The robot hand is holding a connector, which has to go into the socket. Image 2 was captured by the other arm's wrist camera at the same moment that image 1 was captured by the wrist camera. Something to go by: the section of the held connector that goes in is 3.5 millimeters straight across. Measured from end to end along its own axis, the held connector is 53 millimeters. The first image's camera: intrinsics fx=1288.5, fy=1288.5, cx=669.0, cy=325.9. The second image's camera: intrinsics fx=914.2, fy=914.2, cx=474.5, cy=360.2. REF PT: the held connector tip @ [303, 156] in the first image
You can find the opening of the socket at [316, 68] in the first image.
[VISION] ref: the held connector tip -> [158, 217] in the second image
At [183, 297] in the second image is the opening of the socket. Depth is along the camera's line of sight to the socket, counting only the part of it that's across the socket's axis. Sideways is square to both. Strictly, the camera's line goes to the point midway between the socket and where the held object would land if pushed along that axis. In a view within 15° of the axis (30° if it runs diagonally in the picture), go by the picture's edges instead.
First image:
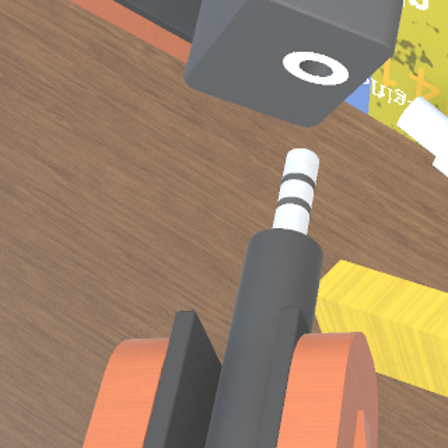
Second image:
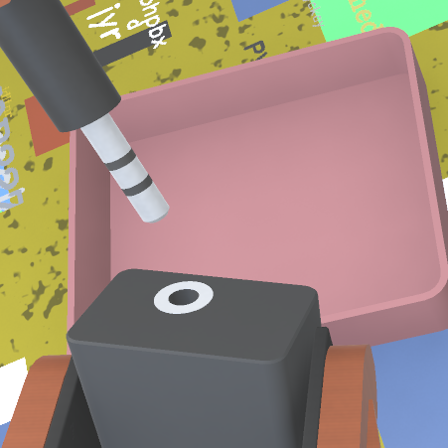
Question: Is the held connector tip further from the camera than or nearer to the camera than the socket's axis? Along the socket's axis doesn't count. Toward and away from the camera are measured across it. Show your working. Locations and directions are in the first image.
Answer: The first image: tip at [303, 156], socket at [316, 68]
The second image: tip at [158, 217], socket at [183, 297]
Let g be the gap along the axis, d the offset away from the first image's camera, and s the offset to the right in the first image
s ≈ 0.6 mm
In the first image it looks 9.6 mm out along the axis: 0.89 g + 0.45 d = 9.6
In the second image it looks -0.8 mm across the axis (right is positive): 0.97 d + 0.25 s = -0.8
Solving: g = 11.3 mm, d = -1.0 mm
Answer: nearer
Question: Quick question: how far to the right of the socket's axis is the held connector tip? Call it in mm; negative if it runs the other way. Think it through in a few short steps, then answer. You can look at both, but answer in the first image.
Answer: Tip at [303, 156], socket at [316, 68]
Gap along the axis ≈ 11.3 mm
Pushed straight in, it lands at [322, 65]
Its miss has a component of 5.4 px to the right
Scale that way ≈ 9.23 px/mm
Offset = 5.4 / 9.23 = 0.6 mm
Answer: 0.6
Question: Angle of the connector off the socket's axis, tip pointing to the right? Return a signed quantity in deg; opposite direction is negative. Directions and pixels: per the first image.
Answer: -1
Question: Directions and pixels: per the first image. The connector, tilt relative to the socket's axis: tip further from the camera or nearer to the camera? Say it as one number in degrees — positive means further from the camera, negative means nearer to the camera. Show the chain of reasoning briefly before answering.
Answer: If it were straight, the connector would be seen about 67° from end-on
It's seen about 47° from end-on
Its rear end leans 67 - 47 = 20° nearer to the camera, so its tip points further from the camera
Answer: 20
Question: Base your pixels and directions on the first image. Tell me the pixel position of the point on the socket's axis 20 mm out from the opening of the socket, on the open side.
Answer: [282, 230]
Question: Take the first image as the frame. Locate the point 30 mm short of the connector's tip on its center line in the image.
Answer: [262, 379]
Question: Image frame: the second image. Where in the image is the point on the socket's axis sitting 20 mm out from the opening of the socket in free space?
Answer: [151, 151]
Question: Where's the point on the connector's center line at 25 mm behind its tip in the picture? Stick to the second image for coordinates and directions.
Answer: [27, 19]
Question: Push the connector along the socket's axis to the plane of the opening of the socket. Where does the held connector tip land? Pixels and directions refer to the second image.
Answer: [176, 295]
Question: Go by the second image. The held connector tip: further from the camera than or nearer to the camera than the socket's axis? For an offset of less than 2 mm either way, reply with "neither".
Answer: neither
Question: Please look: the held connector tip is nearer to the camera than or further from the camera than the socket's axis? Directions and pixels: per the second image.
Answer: further
